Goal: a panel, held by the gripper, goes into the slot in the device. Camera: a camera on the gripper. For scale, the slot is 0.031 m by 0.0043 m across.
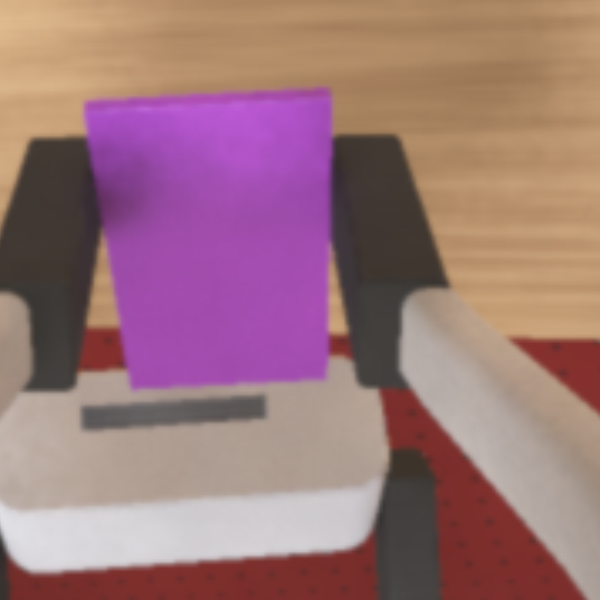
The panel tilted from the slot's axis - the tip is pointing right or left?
right
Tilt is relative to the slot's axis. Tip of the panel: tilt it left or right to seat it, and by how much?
Left by 2°
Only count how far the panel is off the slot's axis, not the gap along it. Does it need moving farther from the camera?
Yes.
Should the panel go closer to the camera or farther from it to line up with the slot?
Farther
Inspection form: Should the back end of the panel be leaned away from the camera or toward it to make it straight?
The back end should be leaned 6° toward the camera.
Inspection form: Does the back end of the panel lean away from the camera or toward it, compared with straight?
The back end leans 6° away from the camera.
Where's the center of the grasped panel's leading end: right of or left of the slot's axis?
right
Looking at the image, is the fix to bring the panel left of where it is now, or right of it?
The fix is to bring it left.
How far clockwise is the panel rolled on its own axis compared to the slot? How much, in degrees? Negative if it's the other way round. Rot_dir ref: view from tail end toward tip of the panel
2
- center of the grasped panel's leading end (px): (228, 379)
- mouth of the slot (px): (174, 412)
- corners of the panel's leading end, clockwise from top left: (131, 377), (326, 367), (327, 380), (130, 390)
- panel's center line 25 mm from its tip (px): (220, 272)
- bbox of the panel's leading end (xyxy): [130, 367, 327, 390]
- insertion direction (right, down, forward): [0.00, 0.70, 0.72]
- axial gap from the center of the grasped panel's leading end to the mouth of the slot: 24.9 mm
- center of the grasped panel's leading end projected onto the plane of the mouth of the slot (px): (228, 451)
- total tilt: 7 degrees
